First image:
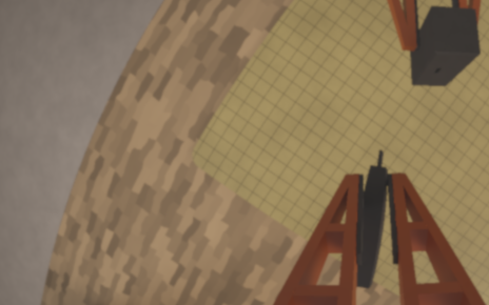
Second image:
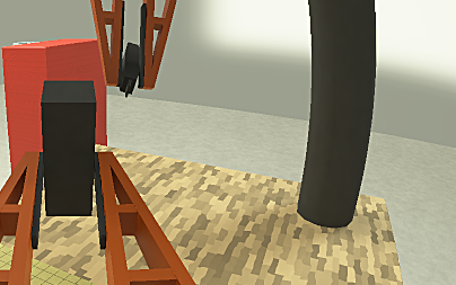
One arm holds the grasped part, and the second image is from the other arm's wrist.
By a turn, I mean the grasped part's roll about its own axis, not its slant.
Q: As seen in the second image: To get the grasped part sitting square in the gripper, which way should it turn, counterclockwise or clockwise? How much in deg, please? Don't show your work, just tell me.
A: counterclockwise, 7 deg
